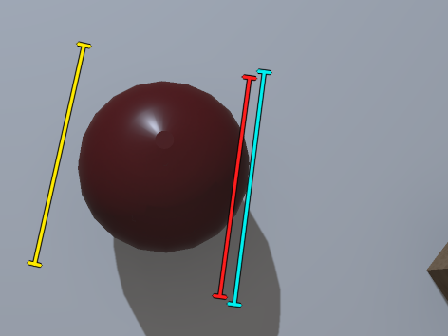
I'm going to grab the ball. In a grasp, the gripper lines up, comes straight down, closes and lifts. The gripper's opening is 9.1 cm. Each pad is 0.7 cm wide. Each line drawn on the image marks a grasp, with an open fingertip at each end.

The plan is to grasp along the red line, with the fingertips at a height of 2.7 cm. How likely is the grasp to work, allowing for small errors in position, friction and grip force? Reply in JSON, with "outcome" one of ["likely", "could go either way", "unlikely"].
{"outcome": "unlikely"}
